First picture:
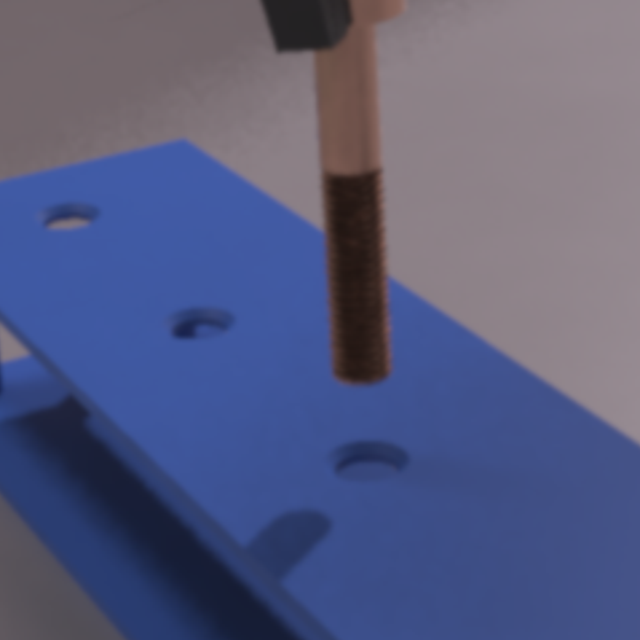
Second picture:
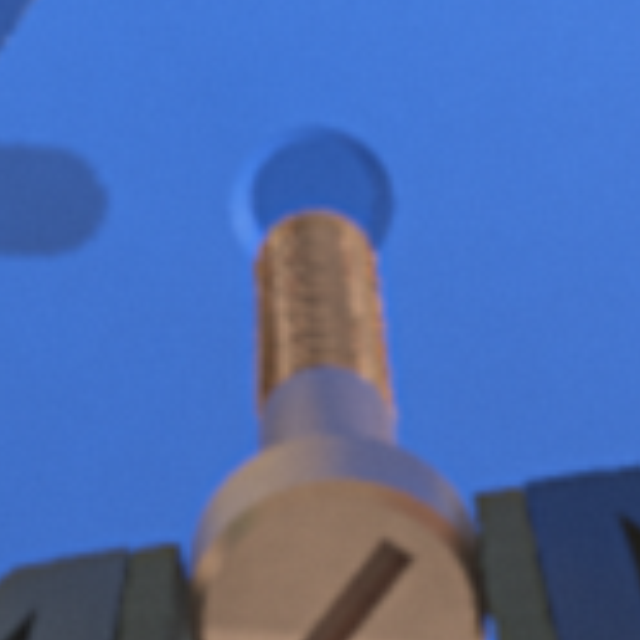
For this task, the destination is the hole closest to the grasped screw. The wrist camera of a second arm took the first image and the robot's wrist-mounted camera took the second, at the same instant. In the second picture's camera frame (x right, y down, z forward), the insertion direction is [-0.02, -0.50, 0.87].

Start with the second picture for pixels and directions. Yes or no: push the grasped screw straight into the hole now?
Yes. It's lined up and straight, so push it straight in.
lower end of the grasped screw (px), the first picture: (361,373)
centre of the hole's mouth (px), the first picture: (366,460)
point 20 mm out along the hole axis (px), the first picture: (354,231)
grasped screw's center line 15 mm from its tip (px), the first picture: (352,197)
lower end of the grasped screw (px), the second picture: (315,266)
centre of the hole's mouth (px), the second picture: (312,205)
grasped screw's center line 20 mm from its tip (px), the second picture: (327,452)
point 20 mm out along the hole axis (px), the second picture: (324,372)
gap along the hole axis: 7.9 mm
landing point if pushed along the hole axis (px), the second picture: (310,206)
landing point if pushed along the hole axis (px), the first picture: (366,461)
